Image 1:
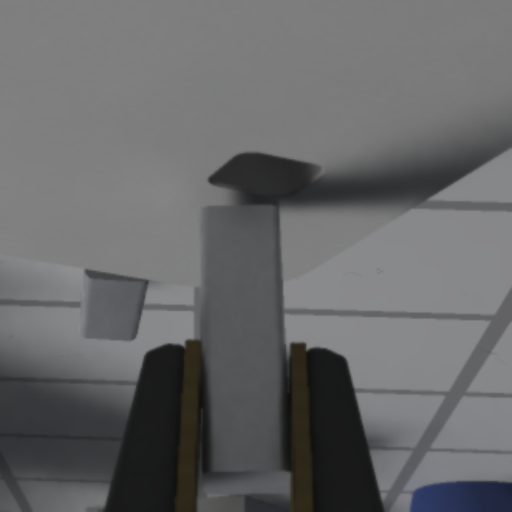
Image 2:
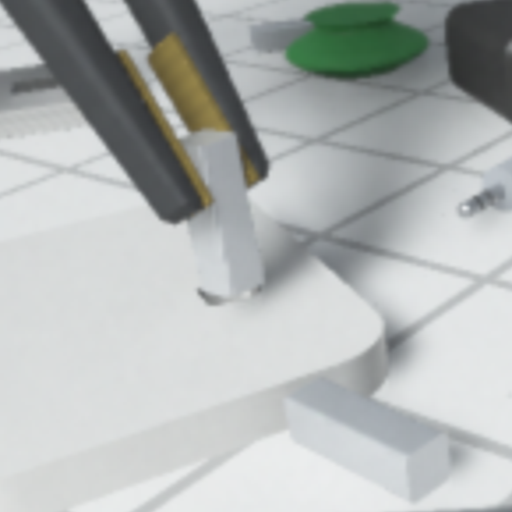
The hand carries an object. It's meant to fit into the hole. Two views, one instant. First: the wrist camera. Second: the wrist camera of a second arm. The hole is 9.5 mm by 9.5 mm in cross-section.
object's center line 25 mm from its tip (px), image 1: (246, 465)
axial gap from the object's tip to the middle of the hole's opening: 3.2 mm
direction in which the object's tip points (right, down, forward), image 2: [0.08, 0.90, 0.43]
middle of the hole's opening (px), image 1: (266, 175)
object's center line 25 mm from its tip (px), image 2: (204, 147)
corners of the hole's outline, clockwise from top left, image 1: (205, 182), (244, 150), (328, 168), (286, 198)
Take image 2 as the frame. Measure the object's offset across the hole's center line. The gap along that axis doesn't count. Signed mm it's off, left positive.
-1.0 mm
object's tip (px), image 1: (239, 221)
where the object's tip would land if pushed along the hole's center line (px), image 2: (237, 301)
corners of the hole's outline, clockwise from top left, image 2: (195, 287), (245, 273), (262, 291), (211, 307)
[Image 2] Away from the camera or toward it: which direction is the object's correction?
Away from the camera.
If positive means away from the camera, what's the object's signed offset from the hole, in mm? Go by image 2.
-5.7 mm
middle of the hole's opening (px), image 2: (228, 289)
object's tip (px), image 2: (233, 285)
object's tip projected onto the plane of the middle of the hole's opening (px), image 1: (239, 193)
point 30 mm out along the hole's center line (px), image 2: (194, 130)
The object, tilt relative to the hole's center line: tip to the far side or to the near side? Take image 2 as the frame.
near side
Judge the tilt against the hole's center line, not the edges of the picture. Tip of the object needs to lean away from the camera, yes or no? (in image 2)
Yes
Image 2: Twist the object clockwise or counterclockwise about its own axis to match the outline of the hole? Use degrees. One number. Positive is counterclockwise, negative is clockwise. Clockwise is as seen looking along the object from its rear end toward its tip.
-25
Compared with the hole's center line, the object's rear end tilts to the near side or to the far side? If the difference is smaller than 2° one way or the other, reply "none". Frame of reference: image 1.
near side
